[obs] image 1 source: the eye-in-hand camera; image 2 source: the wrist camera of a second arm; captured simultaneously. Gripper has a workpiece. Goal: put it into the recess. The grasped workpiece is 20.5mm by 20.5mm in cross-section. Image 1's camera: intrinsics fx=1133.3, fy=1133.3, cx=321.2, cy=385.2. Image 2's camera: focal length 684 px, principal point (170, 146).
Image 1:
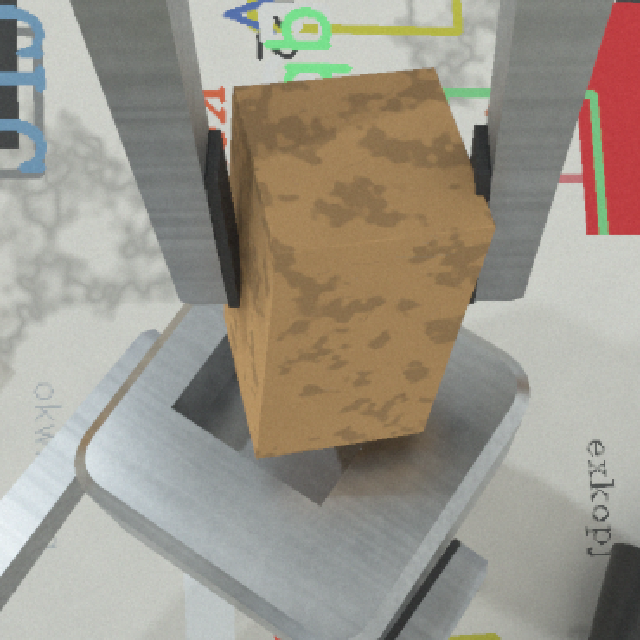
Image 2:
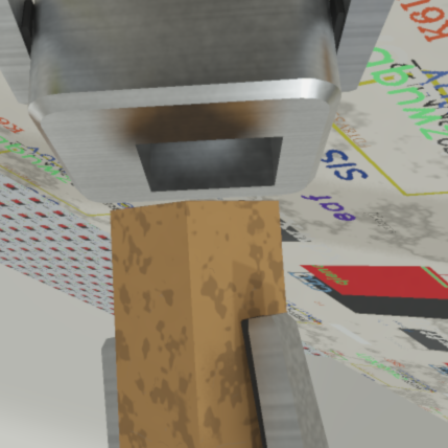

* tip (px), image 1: (321, 373)
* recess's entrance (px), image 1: (296, 383)
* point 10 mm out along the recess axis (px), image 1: (291, 356)
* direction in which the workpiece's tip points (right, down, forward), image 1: [-0.10, 0.51, 0.85]
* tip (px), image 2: (193, 205)
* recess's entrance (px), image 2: (210, 166)
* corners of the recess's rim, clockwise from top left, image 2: (134, 144), (283, 136), (274, 185), (150, 192)
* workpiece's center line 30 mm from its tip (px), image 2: (203, 387)
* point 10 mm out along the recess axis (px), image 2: (213, 222)
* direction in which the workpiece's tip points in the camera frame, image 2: [-0.05, -0.99, 0.14]
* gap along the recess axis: 6 mm
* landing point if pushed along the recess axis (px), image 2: (191, 170)
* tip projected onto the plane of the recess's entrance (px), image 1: (323, 390)
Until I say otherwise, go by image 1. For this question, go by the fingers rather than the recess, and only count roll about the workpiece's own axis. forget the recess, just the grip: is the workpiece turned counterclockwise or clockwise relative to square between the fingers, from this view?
counterclockwise
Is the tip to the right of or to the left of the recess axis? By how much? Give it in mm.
right, 3 mm
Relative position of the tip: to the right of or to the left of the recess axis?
right
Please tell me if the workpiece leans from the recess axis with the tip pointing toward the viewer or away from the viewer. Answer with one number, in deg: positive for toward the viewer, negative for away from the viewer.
11
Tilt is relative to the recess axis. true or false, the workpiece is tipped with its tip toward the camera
true
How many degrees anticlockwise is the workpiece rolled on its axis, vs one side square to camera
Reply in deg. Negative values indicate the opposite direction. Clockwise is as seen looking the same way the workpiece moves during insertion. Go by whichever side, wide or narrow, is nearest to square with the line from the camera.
22
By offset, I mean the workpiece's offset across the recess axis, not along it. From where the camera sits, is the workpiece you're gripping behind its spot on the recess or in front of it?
In front
